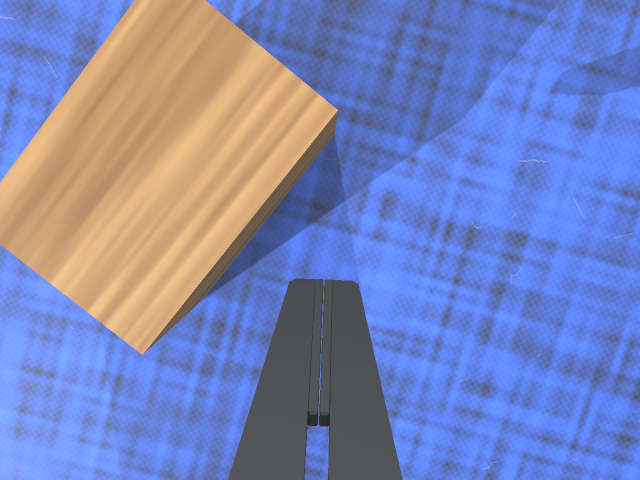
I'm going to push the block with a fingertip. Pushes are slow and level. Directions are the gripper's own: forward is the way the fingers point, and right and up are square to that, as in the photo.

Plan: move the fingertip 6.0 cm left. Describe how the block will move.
It slides, and turns clockwise by about 35° (seen from above).
